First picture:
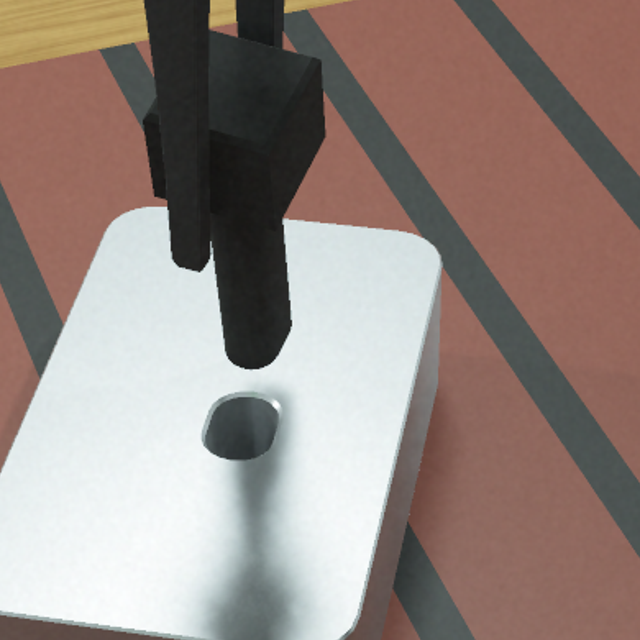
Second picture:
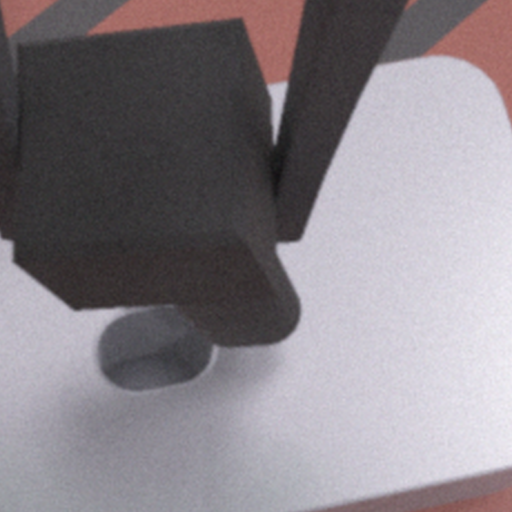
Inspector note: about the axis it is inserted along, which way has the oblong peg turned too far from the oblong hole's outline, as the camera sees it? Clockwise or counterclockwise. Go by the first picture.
clockwise
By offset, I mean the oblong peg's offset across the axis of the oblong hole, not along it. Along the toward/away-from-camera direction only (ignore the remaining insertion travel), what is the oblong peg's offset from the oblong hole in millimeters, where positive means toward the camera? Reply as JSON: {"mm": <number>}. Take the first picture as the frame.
{"mm": -12}
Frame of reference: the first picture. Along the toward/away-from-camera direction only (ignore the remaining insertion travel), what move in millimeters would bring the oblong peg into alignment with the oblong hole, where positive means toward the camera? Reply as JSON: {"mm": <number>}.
{"mm": 12}
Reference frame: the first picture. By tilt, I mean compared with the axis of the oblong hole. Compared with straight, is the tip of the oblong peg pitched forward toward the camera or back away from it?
The tip is pitched back away from the camera.
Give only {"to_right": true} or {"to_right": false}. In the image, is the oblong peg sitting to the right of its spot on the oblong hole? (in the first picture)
{"to_right": true}
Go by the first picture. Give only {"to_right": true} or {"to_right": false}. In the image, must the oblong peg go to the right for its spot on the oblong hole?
{"to_right": false}
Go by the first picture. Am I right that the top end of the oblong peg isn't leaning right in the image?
Yes
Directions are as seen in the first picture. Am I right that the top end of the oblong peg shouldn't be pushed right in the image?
No
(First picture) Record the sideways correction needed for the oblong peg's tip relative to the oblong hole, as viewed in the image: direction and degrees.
Left, 2.8°
